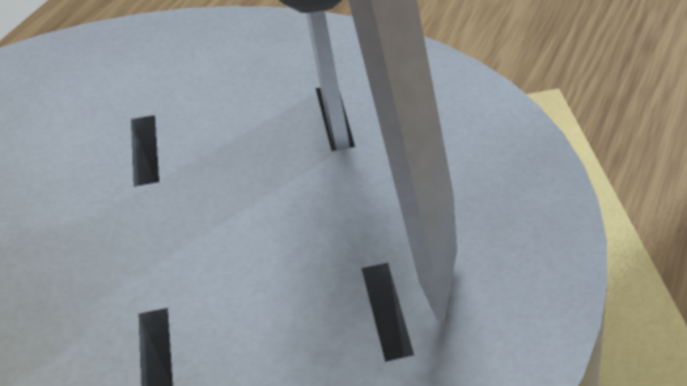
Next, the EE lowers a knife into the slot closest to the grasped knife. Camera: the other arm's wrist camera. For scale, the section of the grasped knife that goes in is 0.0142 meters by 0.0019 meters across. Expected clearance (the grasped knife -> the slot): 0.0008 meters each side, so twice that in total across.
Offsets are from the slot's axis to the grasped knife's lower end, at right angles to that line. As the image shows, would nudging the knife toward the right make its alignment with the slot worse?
Yes
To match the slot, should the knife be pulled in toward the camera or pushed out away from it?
Pulled in
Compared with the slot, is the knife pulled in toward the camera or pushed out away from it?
Pushed out
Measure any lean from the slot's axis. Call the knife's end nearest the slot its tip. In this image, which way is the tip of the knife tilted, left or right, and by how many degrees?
Right, 5 degrees
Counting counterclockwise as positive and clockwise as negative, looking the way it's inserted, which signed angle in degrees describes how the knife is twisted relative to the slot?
-21°
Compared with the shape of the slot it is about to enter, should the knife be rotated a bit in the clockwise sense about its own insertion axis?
No
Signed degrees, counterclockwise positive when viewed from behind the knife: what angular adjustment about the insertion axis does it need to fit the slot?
+21
